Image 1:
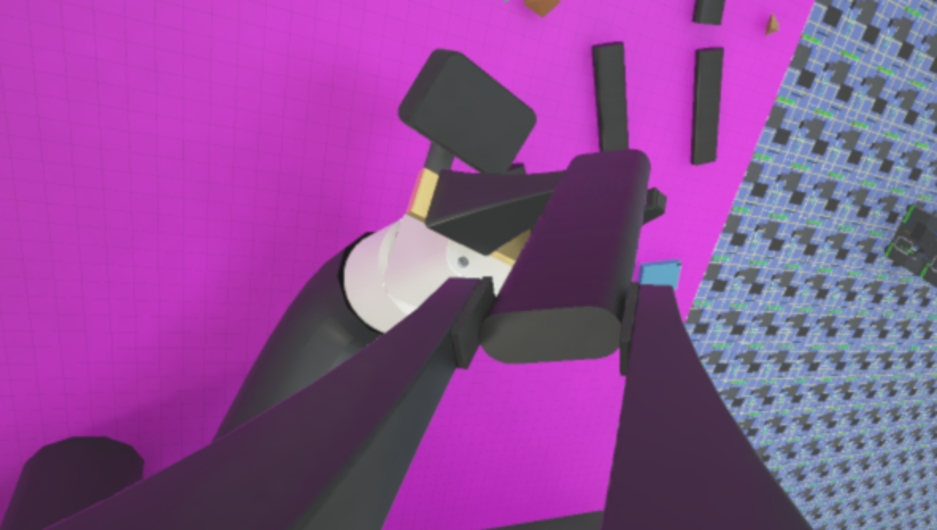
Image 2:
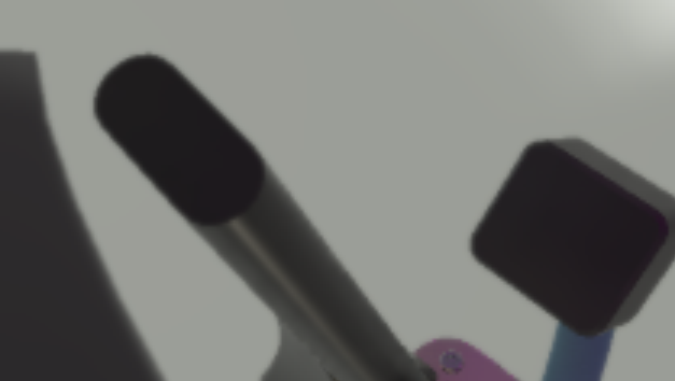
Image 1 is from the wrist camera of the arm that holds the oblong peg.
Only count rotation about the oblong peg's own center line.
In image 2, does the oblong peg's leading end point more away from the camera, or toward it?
toward
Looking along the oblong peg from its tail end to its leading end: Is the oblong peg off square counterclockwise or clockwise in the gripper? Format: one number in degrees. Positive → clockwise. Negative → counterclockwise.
-7
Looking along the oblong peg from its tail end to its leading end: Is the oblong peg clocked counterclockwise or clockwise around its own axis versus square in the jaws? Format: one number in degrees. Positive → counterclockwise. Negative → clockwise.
7
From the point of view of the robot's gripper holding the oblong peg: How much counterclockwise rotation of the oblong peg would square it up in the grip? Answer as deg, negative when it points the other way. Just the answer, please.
-7
